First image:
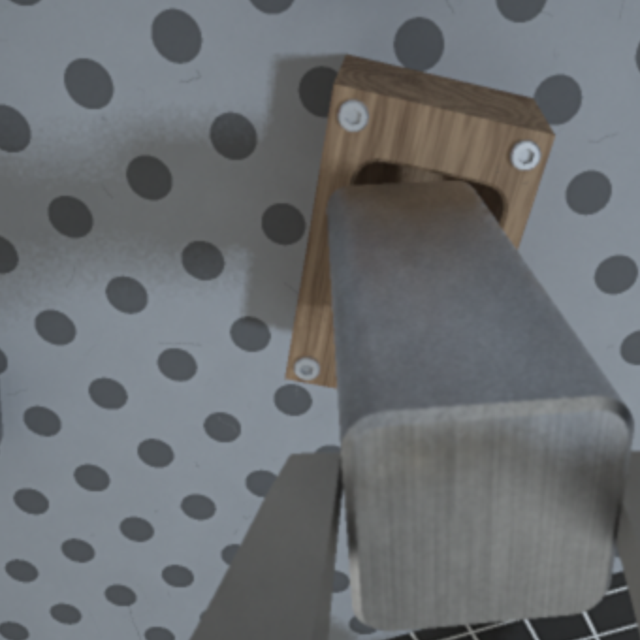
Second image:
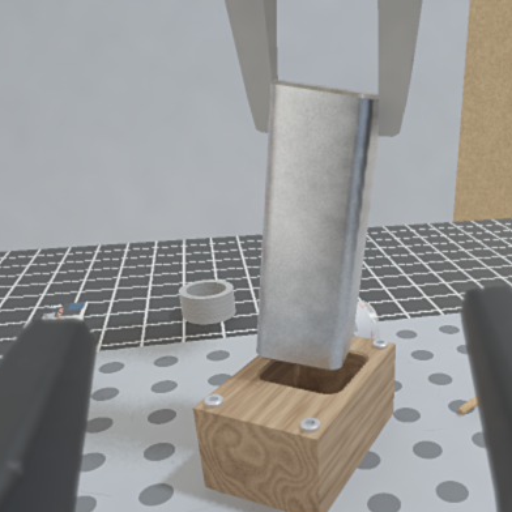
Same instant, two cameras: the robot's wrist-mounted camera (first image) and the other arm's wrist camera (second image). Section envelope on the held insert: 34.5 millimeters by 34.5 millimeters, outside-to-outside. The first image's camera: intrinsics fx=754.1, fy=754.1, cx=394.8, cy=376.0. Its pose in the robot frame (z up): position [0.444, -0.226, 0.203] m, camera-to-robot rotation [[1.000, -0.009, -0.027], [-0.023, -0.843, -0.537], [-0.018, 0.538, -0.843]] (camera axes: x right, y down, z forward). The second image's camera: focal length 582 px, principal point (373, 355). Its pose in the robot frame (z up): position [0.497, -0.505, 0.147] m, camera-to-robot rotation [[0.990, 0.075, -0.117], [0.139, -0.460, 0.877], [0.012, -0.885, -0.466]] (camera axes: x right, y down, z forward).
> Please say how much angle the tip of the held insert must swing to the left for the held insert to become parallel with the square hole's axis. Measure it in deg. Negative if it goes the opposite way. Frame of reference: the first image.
-7
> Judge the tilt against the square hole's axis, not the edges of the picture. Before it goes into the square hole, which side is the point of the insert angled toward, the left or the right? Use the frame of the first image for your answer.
It's angled toward the left.
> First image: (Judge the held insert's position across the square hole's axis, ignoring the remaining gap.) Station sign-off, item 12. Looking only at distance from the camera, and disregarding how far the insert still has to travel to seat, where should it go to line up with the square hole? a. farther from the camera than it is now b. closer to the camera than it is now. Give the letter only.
a
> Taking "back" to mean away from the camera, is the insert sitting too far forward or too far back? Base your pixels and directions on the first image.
too far forward
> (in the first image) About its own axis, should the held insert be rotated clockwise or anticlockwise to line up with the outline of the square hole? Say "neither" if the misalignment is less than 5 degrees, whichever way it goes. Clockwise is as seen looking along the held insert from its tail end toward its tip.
clockwise
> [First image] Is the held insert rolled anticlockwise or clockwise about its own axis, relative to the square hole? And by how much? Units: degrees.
anticlockwise, 14 degrees
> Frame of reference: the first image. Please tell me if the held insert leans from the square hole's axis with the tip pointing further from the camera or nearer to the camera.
further
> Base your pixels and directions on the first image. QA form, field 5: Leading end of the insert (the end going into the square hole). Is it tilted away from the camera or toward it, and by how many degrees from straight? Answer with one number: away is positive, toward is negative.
4°
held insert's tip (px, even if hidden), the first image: (403, 254)
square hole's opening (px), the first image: (417, 245)
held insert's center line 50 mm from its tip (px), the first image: (432, 350)
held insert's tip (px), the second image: (306, 348)
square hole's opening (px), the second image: (314, 365)
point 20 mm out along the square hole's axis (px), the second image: (312, 321)
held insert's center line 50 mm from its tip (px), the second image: (317, 228)
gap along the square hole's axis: 7 mm
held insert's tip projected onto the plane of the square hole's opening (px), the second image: (307, 364)
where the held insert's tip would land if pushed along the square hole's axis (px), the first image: (403, 242)
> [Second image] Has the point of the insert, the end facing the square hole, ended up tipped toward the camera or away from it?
Toward the camera
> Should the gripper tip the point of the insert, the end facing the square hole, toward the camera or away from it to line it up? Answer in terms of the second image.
Away from it
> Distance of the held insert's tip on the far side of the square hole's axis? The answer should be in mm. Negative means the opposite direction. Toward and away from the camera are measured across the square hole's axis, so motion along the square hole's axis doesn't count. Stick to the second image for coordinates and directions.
+2
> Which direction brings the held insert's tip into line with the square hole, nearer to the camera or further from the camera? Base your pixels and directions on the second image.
nearer
